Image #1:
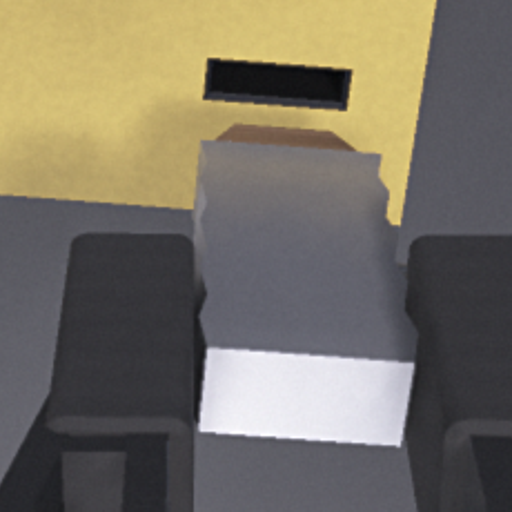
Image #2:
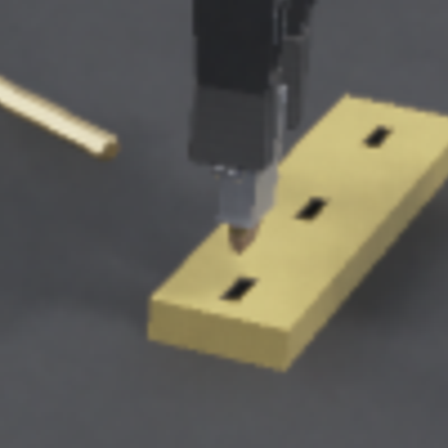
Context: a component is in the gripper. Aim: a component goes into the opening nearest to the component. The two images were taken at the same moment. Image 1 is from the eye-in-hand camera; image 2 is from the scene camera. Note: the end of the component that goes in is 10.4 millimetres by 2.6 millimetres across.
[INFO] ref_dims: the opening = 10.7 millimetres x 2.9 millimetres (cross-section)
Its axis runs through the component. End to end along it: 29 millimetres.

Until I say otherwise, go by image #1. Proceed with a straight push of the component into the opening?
Yes. It's lined up and straight, so guide it straight in.
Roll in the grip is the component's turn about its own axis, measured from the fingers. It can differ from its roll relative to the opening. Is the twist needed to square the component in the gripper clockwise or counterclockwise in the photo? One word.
counterclockwise
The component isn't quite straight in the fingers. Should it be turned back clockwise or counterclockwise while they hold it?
It should be turned back counterclockwise, 5 degrees.
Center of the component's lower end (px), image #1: (282, 137)
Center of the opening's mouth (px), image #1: (277, 84)
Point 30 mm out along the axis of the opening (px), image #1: (297, 320)
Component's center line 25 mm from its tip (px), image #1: (301, 353)
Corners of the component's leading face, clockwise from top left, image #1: (234, 123), (331, 130), (328, 151), (232, 144)
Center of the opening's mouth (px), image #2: (239, 289)
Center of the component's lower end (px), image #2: (243, 246)
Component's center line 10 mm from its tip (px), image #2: (248, 194)
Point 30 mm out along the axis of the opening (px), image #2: (254, 132)
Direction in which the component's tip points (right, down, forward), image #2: [-0.05, 0.88, 0.48]
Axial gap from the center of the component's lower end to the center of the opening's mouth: 8.3 mm
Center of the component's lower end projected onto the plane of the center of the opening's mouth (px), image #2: (239, 289)
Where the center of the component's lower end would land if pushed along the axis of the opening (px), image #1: (277, 83)
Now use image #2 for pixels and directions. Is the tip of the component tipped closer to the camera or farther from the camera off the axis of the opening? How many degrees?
0°
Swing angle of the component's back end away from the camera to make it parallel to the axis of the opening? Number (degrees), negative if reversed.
0
